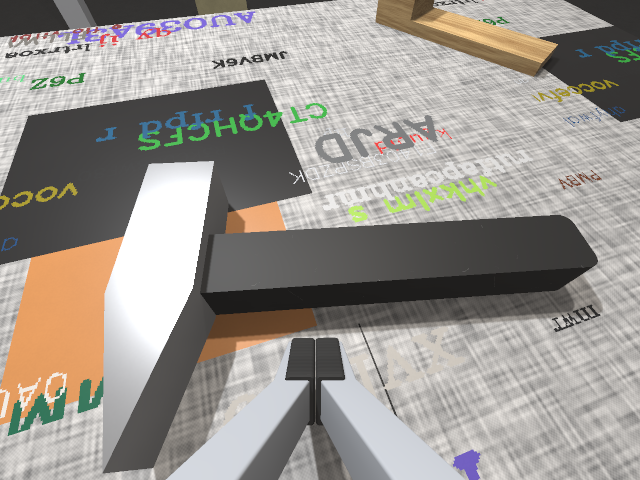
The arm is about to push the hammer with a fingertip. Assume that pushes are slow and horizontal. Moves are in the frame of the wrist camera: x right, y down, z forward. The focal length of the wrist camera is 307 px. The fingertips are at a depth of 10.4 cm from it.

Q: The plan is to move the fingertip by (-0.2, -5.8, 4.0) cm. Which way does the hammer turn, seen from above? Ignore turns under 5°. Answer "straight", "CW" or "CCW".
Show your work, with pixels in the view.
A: The push goes from (315, 357) to (313, 202).
In the view, it goes mostly up.
The center of mass is at (194, 264). Projected to the push's height, it's at (191, 261).
The push's line passes right of the center of mass.
Pushing up, right of the center of mass, turns it counterclockwise.
Answer: CCW
